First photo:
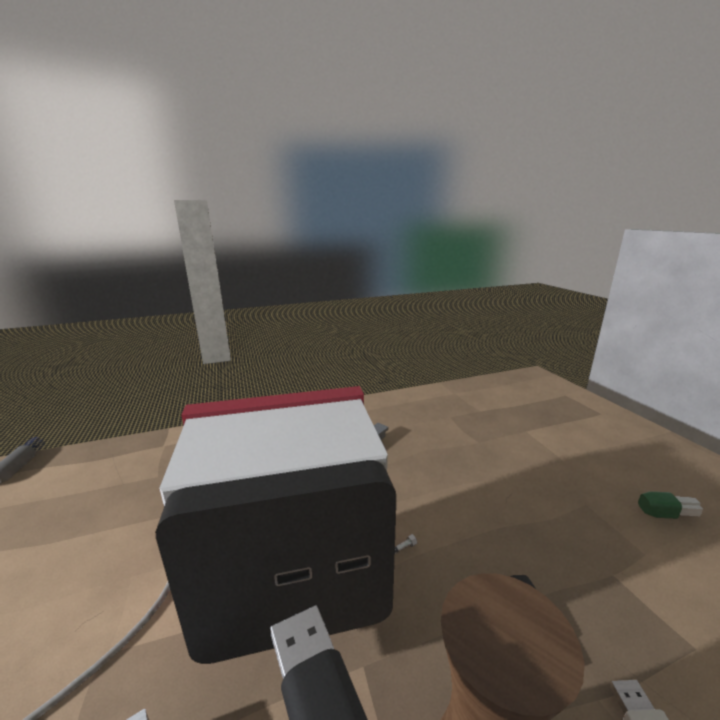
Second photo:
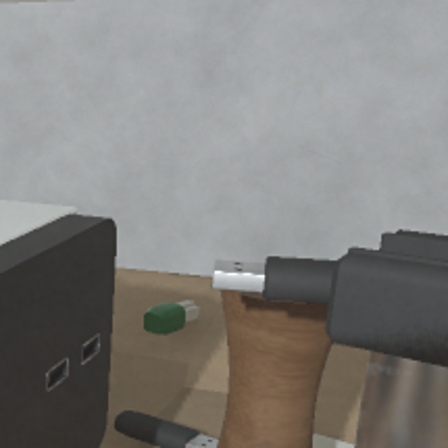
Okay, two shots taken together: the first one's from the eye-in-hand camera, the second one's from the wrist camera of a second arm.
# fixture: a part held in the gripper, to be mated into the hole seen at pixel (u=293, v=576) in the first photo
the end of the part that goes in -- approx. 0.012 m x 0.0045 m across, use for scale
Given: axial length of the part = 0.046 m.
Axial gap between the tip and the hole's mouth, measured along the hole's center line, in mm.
41.0 mm
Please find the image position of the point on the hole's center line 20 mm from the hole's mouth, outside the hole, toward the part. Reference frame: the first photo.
[297, 629]
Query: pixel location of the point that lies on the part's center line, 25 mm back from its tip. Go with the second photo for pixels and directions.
[322, 281]
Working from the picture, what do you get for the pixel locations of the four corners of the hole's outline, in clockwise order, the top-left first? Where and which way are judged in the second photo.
[48, 373], [67, 359], [66, 374], [48, 389]
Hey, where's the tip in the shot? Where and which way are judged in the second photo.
[213, 273]
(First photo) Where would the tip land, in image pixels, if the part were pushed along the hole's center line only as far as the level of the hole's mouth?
[287, 504]
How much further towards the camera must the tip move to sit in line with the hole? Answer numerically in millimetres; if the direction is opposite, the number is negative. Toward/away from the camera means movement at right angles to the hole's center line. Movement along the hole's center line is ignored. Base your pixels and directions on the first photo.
-35.3
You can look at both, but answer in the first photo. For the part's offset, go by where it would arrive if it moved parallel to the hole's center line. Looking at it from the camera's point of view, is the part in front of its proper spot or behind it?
front
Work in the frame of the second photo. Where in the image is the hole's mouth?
[57, 374]
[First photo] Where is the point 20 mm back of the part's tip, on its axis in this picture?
[324, 708]
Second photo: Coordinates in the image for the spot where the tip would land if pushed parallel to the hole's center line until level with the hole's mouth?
[62, 254]
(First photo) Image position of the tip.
[294, 620]
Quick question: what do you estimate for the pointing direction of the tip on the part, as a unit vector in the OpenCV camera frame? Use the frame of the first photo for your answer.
[-0.45, -0.34, 0.82]
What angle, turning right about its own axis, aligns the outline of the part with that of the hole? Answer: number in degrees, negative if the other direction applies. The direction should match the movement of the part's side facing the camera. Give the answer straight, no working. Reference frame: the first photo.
-0.6
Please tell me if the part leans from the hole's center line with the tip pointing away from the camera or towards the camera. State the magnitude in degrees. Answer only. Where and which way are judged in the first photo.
towards, 0.2°
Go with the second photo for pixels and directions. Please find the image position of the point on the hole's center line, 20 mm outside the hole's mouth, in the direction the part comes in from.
[124, 387]
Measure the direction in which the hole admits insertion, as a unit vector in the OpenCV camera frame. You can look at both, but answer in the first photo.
[-0.22, -0.36, 0.91]
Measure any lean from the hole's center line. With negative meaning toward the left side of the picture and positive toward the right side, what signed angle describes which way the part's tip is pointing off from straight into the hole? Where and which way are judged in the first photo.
-14.1°
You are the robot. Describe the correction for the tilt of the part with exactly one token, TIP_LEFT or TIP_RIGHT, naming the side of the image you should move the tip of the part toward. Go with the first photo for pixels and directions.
TIP_RIGHT
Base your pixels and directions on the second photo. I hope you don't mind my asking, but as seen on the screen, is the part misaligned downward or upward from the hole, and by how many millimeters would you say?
Upward, 33.3 mm
